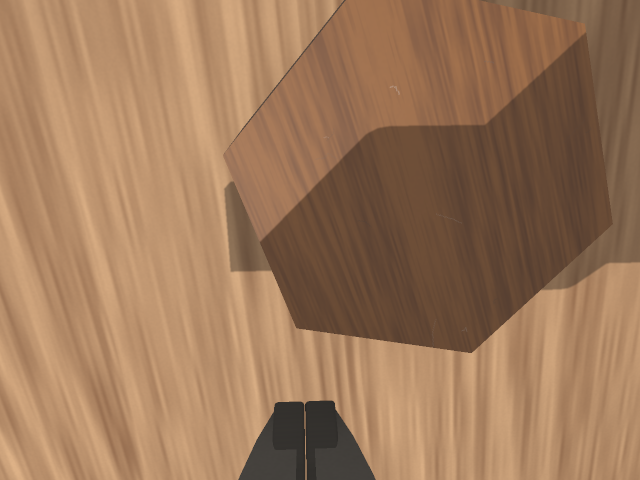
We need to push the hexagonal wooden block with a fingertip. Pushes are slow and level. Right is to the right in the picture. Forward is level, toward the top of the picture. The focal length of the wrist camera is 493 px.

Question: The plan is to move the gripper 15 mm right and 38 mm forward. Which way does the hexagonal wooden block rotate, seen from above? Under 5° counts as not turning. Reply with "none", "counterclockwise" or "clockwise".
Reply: none
